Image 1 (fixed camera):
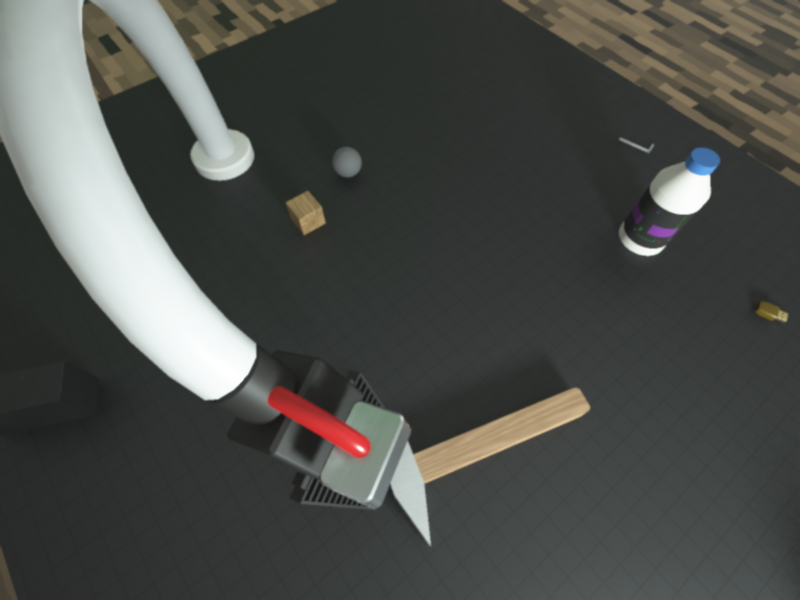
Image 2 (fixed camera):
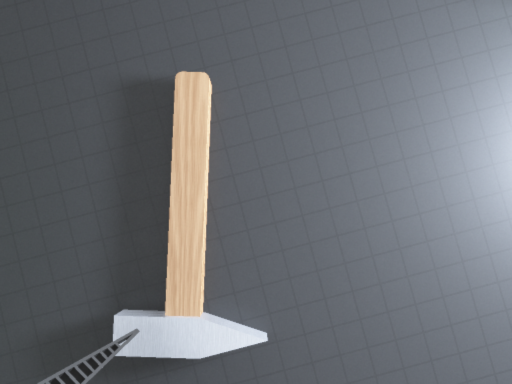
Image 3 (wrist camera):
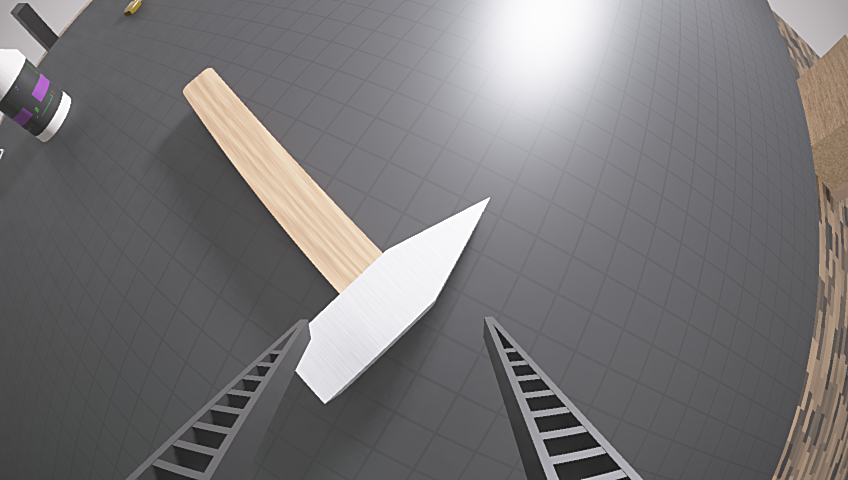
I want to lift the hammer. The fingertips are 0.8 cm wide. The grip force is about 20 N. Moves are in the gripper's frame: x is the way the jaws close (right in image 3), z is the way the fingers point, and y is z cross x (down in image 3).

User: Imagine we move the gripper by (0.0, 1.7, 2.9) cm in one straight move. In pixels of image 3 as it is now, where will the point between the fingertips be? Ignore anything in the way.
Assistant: (400, 331)

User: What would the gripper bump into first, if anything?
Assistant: The hammer
